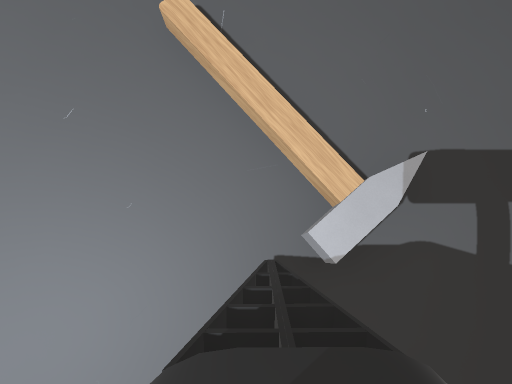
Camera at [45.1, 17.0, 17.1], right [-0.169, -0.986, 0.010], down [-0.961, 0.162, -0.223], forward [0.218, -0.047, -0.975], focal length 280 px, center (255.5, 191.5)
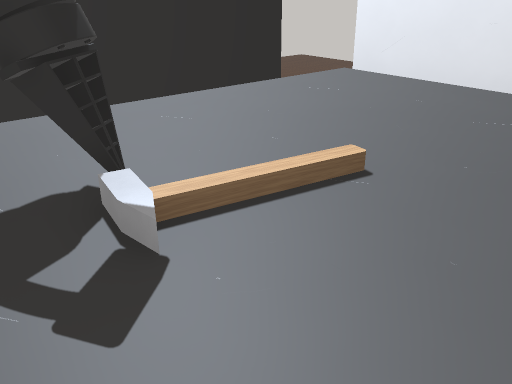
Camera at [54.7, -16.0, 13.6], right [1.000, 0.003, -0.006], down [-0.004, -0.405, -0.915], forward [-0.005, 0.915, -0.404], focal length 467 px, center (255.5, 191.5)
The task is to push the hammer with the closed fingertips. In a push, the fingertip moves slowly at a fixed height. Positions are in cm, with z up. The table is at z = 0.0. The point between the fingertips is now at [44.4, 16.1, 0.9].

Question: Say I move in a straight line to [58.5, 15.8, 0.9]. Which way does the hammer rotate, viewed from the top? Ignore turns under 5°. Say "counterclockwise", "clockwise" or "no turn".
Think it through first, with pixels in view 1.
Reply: The push goes from [270, 265] to [236, 52].
In view 1, it goes mostly up.
The center of mass is at [344, 194].
The push's line passes left of the center of mass.
Pushing up, left of the center of mass, turns it clockwise.
Answer: clockwise

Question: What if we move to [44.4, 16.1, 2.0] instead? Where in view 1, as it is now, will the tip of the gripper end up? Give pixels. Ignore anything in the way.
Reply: [272, 266]

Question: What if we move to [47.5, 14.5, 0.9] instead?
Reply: [288, 207]
